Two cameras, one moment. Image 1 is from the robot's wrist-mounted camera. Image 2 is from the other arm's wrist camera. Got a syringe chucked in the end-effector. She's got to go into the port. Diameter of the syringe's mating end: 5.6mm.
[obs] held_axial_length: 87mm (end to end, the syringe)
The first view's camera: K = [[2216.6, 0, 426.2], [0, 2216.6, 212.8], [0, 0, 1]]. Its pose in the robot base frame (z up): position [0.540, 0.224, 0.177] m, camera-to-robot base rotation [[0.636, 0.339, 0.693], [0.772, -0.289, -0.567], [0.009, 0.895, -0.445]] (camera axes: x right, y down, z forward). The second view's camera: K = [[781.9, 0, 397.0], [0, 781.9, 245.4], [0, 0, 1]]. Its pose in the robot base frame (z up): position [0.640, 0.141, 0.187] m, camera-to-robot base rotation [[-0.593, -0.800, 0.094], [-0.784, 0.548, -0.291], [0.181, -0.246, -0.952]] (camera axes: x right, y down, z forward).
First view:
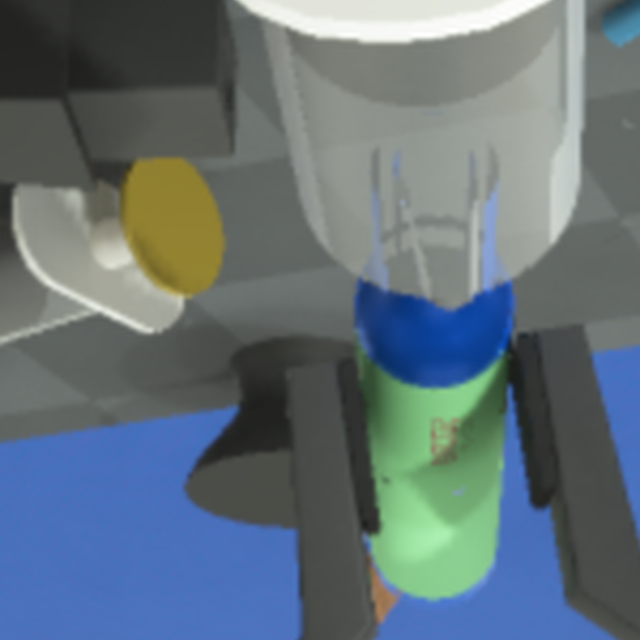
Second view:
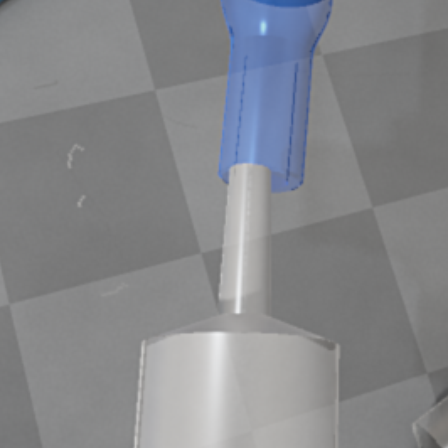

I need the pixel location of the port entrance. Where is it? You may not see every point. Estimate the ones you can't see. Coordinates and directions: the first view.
(434,166)
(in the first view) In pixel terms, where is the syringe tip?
(449,283)
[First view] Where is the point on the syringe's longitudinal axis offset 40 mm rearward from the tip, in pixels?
(424,17)
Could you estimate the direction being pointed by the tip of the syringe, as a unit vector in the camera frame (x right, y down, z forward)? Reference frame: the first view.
[0.05, 0.45, 0.89]
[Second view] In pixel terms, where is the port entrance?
(260,181)
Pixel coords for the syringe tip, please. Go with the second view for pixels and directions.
(250,170)
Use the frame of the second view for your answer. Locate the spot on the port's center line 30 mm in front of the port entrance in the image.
(239,422)
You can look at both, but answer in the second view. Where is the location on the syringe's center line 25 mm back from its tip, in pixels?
(240,399)
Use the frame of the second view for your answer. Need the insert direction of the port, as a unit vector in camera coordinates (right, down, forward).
[0.05, -0.97, 0.23]
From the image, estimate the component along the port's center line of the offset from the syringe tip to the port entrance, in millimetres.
2.6 mm
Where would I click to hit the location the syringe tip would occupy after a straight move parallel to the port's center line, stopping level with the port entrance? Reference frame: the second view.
(252,148)
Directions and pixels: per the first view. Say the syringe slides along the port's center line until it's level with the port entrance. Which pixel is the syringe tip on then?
(449,297)
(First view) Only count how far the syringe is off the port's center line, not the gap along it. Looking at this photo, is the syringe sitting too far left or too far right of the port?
It's sitting too far right.
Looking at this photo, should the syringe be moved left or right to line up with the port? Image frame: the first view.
It should be moved left.
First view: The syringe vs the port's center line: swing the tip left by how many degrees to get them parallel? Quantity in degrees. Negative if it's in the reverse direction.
3
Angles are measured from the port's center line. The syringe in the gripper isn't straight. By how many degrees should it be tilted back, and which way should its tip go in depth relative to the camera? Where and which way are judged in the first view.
2°, tip toward the camera
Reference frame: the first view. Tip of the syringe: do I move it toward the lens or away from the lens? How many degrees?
Toward the lens, 2°
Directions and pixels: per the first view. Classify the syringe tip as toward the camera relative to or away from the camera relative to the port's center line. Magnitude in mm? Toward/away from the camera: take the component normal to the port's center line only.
Toward, 12.1 mm
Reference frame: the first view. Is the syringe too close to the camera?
Yes.
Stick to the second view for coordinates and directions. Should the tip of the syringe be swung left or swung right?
It should be swung right.
